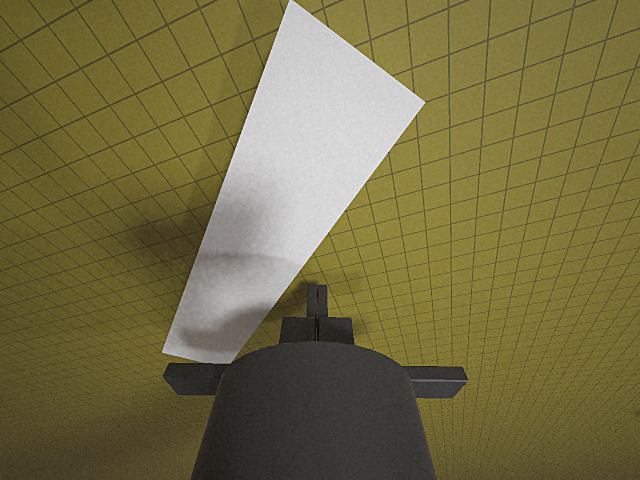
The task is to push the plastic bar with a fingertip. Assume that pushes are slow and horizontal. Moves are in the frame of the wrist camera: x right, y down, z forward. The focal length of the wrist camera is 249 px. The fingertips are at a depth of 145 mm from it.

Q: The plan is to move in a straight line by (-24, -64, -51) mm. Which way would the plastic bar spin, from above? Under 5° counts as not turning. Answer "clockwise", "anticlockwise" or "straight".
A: anticlockwise
